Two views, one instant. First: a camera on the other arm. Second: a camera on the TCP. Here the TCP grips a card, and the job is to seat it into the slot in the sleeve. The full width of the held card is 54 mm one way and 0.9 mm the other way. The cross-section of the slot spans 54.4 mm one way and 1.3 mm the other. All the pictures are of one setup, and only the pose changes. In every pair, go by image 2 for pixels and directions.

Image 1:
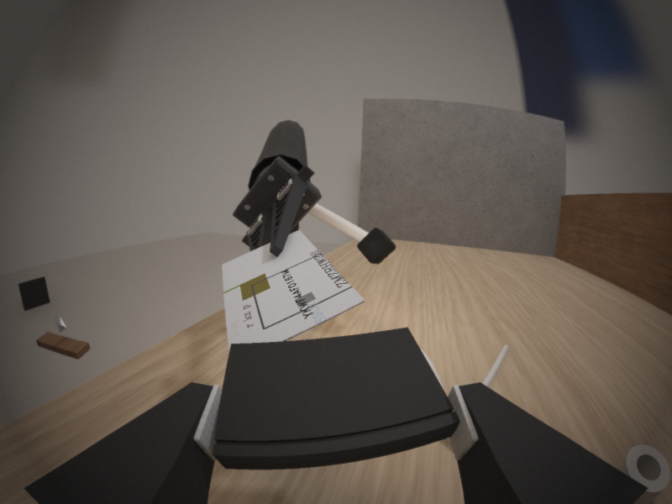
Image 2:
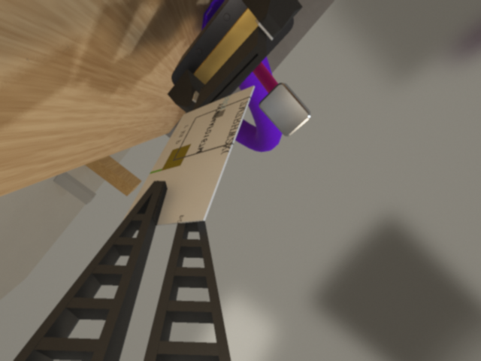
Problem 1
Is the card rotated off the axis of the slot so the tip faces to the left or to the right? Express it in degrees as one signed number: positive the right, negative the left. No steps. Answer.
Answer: 7

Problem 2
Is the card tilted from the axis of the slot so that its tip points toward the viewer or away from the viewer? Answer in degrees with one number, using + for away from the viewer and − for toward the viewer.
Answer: -12

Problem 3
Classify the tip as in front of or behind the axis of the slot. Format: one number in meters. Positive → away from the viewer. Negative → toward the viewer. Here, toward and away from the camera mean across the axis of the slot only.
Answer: 0.0069

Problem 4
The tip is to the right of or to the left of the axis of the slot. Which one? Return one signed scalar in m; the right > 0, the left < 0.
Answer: -0.0030

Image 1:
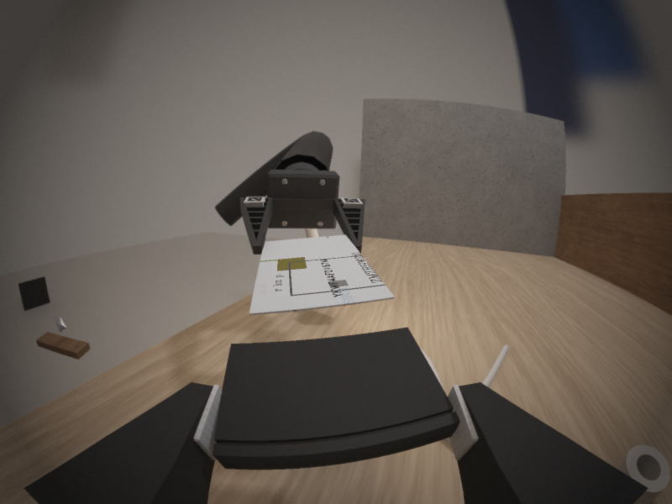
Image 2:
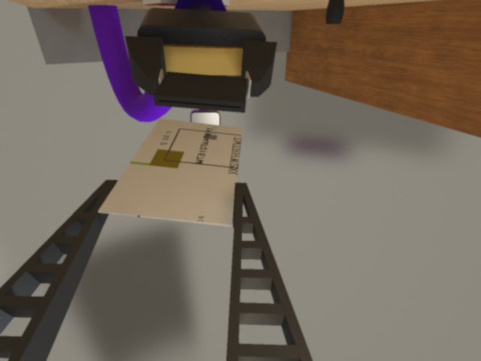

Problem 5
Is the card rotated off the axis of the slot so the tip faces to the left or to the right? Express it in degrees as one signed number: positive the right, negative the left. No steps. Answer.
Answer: 3

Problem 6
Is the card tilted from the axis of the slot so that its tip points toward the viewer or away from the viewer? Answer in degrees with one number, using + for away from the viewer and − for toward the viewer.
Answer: 4

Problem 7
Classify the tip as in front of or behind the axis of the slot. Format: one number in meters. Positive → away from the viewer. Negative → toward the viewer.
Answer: 0.0060

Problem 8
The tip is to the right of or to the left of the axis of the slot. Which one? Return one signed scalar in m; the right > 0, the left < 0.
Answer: 0.0043

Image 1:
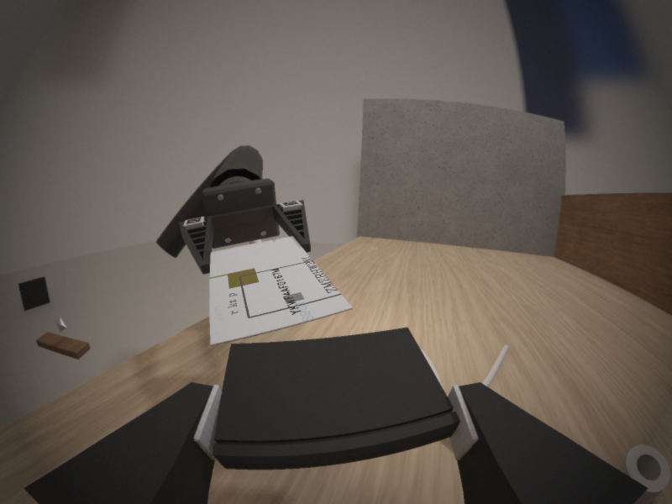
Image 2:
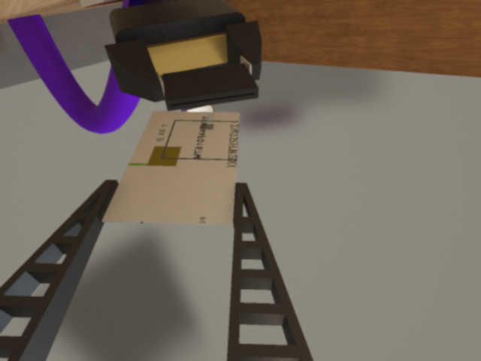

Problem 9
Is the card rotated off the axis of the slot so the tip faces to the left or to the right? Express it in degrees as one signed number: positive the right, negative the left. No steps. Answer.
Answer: 14

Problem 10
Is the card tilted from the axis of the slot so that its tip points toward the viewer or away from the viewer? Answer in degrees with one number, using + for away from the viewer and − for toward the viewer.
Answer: 3

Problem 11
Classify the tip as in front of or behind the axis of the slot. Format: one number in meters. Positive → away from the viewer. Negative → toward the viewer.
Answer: 0.0007

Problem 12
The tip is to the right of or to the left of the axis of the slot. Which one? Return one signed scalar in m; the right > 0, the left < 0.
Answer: -0.0125
